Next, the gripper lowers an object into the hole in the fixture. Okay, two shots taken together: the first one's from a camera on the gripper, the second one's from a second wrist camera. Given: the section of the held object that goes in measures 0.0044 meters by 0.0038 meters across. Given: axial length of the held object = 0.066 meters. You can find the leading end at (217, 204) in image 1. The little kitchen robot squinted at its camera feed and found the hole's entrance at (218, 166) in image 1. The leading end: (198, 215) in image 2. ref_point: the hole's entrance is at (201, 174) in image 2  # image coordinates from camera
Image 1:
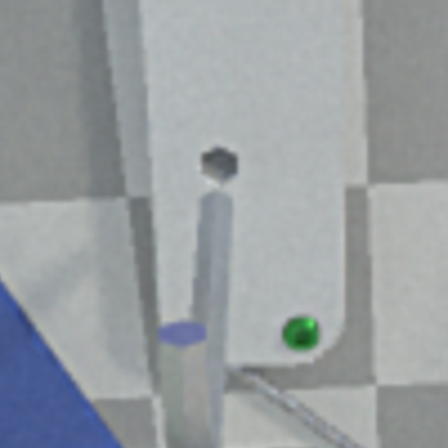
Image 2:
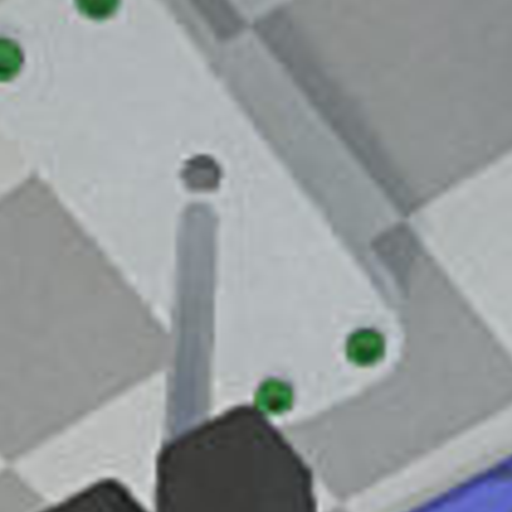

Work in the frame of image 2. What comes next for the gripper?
It's lined up and straight, so slide it straight in.

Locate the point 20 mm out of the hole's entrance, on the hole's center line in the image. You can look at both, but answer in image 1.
(213, 247)

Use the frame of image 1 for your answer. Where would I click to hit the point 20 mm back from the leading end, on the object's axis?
(211, 291)

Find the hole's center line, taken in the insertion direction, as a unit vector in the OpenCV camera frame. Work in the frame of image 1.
[-0.01, -0.58, 0.81]

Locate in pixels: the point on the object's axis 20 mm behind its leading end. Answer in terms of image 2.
(193, 311)

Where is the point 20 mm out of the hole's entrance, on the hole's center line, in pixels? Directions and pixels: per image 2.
(196, 263)

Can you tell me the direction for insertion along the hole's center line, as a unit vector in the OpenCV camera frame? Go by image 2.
[-0.01, -0.58, 0.81]

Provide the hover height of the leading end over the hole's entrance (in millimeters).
10

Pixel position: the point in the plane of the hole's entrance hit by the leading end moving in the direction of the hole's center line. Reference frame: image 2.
(200, 174)

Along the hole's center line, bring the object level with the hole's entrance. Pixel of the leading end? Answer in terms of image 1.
(219, 166)

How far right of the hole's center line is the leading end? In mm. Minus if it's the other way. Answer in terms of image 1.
0
